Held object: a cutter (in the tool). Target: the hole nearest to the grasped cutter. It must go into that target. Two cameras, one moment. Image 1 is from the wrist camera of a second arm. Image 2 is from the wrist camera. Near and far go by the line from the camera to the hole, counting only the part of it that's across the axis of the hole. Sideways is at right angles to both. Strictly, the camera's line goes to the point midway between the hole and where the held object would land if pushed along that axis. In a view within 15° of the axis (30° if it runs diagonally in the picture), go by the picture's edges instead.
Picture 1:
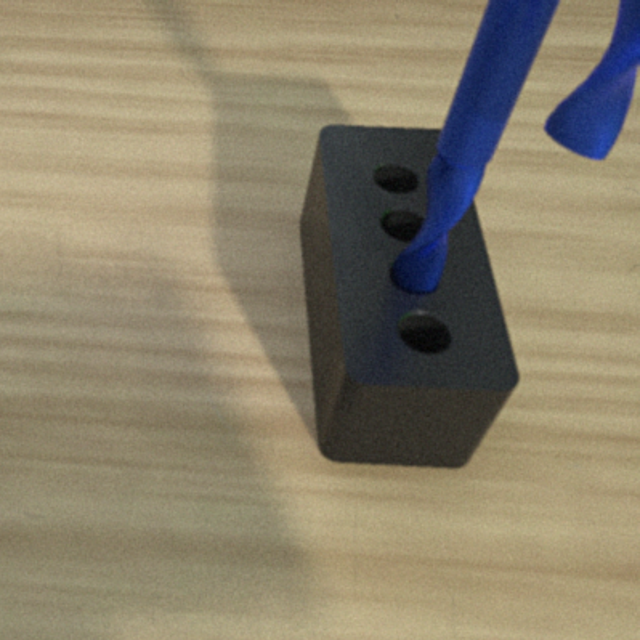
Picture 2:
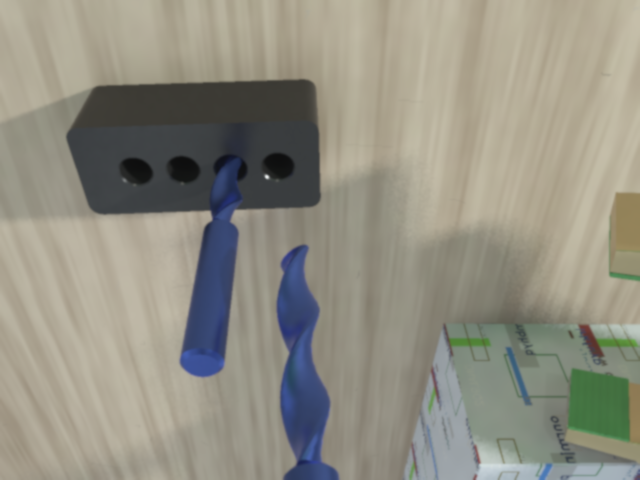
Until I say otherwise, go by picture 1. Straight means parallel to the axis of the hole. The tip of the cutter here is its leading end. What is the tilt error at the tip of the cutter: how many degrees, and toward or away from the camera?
2° away from the camera
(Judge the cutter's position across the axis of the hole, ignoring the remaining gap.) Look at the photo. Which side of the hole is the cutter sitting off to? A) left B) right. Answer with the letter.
B
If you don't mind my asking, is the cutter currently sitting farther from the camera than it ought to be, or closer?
closer
